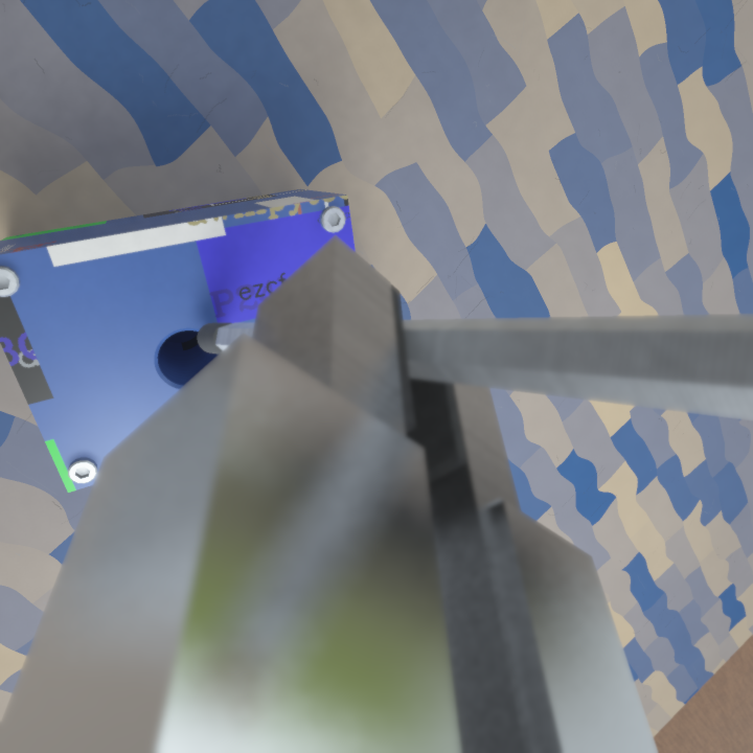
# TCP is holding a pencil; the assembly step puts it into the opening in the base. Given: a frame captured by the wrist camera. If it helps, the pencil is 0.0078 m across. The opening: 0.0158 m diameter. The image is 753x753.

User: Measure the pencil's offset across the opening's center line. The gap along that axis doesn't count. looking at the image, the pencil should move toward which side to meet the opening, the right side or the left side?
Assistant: the left side
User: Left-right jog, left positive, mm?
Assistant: 7.1 mm
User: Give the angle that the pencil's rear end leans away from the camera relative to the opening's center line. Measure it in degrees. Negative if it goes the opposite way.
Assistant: -11
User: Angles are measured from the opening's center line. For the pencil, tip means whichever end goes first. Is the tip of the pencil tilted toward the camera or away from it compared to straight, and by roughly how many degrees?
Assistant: Away from the camera, 11°
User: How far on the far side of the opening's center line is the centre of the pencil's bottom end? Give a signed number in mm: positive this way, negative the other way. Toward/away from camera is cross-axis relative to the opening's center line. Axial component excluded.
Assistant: -5.5
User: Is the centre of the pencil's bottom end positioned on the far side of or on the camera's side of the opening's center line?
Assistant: camera's side
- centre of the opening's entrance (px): [189, 359]
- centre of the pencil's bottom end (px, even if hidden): [211, 337]
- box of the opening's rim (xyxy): [157, 331, 219, 387]
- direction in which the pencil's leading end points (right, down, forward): [-0.58, -0.08, 0.81]
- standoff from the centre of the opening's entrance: 5.0 mm
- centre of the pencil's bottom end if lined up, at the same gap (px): [191, 365]
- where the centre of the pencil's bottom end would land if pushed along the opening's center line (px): [208, 332]
